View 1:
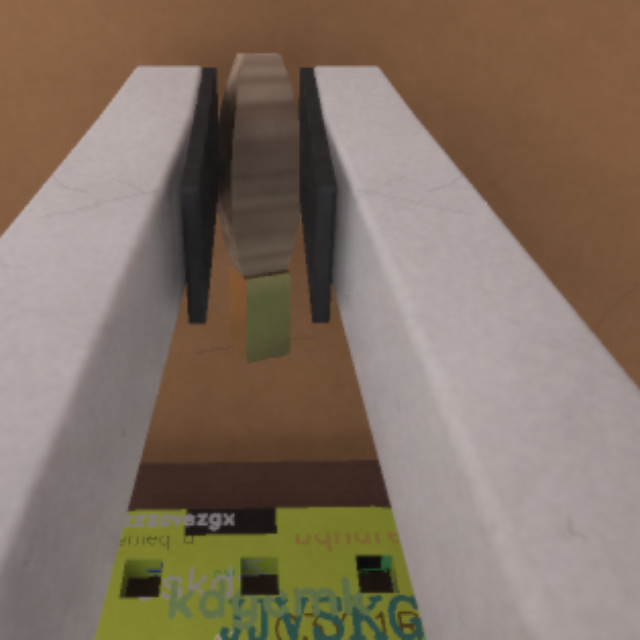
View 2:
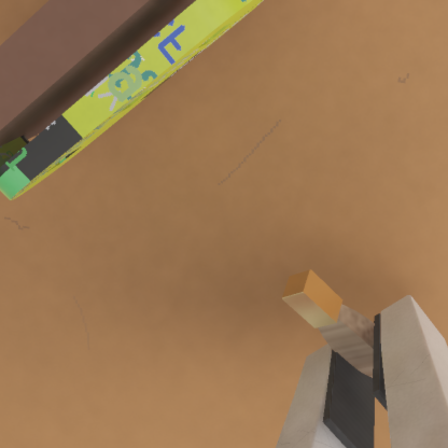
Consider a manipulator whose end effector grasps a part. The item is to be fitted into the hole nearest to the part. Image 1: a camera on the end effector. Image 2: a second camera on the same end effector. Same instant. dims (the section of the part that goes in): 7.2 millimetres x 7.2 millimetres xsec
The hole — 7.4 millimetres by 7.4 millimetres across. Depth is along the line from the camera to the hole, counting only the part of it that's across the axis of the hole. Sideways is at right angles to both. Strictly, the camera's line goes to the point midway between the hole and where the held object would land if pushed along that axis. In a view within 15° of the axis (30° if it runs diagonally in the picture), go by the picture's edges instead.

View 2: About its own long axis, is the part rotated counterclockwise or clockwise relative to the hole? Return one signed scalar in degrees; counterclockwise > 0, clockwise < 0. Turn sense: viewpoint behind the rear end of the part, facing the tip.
+23

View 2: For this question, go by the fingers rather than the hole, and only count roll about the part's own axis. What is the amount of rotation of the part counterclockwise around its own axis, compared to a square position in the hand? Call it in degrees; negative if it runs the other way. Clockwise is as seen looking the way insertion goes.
+23

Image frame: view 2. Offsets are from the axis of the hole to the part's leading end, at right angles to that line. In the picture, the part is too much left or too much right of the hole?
Too much right

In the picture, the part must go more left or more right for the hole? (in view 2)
More left

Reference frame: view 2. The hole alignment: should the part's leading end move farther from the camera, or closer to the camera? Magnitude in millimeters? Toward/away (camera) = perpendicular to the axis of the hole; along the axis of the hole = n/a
2.1 mm closer

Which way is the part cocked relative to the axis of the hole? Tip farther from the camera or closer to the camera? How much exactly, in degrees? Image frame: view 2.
15° closer

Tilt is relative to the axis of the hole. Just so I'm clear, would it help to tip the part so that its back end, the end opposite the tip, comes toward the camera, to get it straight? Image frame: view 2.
Yes

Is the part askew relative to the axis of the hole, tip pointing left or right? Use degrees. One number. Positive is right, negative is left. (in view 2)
-6
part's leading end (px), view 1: (259, 349)
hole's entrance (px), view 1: (259, 575)
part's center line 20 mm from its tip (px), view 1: (259, 227)
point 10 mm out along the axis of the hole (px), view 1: (259, 543)
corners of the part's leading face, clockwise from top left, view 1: (230, 344), (271, 335), (290, 354), (246, 364)
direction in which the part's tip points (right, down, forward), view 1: [0.00, 0.98, 0.22]
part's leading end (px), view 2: (295, 283)
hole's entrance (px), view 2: (136, 100)
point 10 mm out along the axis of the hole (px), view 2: (167, 137)
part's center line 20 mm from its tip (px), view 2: (343, 327)
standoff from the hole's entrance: 55.4 mm
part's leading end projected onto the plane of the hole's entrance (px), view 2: (139, 98)
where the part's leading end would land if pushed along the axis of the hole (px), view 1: (260, 564)
